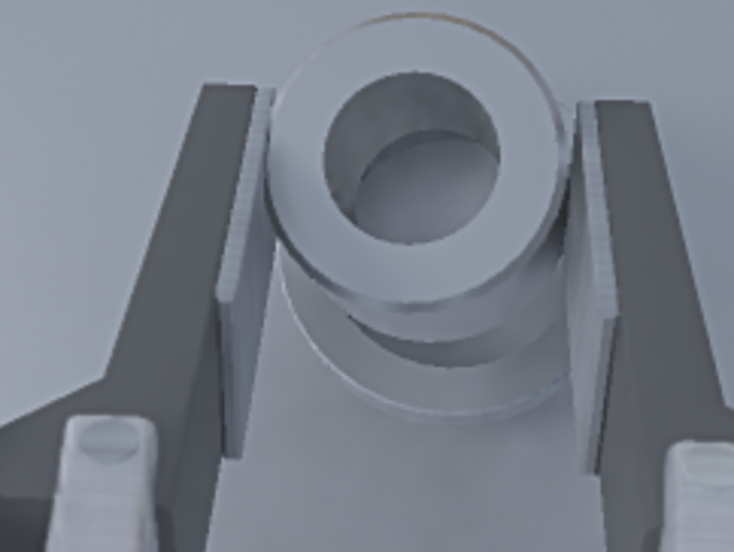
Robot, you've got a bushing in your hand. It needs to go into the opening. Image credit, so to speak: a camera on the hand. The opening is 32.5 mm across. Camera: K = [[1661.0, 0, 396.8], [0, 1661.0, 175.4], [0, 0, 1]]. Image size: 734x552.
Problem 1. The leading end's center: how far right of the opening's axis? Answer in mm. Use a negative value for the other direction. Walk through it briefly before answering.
Leading end at (433, 205), opening at (452, 236)
Gap along the axis ≈ 19.2 mm
Pushed straight in, it lands at (435, 238)
Its miss has a component of 17.1 px left
Scale that way ≈ 8.09 px/mm
Offset = 17.1 / 8.09 = 2.1 mm
Answer: -2.1
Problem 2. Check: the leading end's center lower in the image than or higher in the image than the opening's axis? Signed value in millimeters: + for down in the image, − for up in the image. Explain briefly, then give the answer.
Leading end at (433, 205), opening at (452, 236)
Gap along the axis ≈ 19.2 mm
Pushed straight in, it lands at (435, 238)
Its miss has a component of 1.6 px down in the image
Scale that way ≈ 7.94 px/mm
Offset = 1.6 / 7.94 = 0.2 mm
Answer: 0.2
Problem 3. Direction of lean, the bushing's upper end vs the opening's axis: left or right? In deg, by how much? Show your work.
Leading end at (433, 205)
20 mm back along its center line: (414, 164)
If it were straight, that would be at (429, 163)
The difference has a component of 15.4 px left
At about 9.92 px/mm, that's 15.4 / 9.92 = 1.6 mm
Its upper end leans asin(1.6 / 20) = 5° that way, so its leading end points right
Answer: 5° left
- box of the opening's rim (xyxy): [322, 110, 583, 367]
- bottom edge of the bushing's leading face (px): (433, 341)
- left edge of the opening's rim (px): (321, 237)
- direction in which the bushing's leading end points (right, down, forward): [0.12, 0.22, 0.97]
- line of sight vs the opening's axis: 11°
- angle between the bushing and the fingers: 47°
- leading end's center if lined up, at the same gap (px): (451, 203)
